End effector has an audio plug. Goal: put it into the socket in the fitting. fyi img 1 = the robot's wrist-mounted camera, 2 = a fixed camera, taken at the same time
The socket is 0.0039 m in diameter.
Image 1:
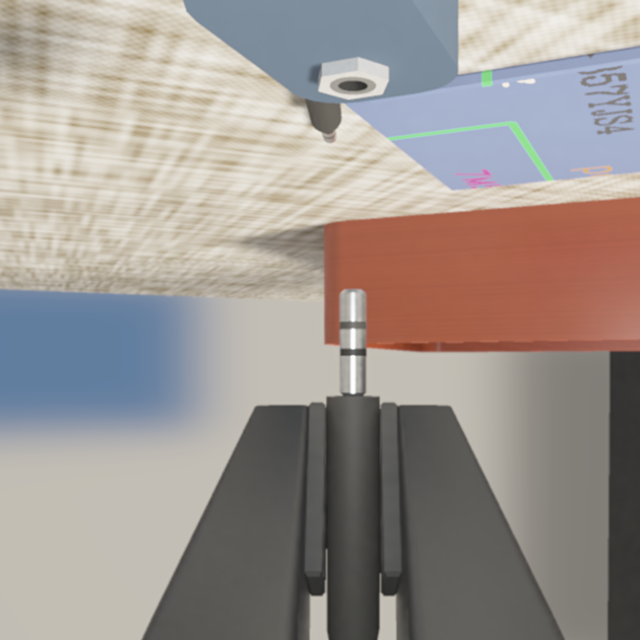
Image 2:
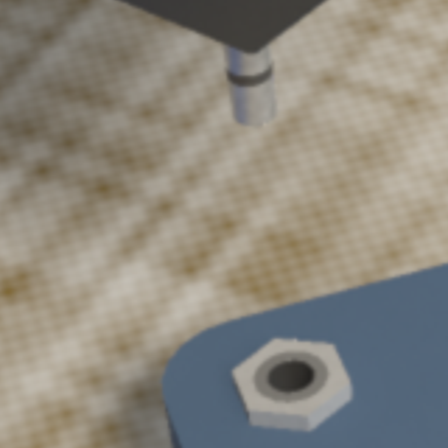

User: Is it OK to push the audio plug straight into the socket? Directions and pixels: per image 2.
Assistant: Yes. It's lined up and straight, so guide it straight in.
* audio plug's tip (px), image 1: [353, 290]
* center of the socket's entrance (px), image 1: [352, 85]
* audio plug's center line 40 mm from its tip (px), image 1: [353, 591]
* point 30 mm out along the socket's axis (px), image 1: [352, 315]
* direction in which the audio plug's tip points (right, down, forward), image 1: [0.00, -1.00, -0.02]
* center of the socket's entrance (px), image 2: [291, 376]
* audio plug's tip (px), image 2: [255, 117]
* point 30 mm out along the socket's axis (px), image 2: [251, 82]
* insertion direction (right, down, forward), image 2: [0.07, 0.76, 0.64]
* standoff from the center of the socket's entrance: 27 mm
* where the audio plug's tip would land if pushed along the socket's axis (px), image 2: [290, 376]
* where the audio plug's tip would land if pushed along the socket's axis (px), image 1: [353, 85]
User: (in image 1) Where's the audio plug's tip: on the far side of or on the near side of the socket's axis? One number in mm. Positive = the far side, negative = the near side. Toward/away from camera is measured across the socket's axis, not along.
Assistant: 0
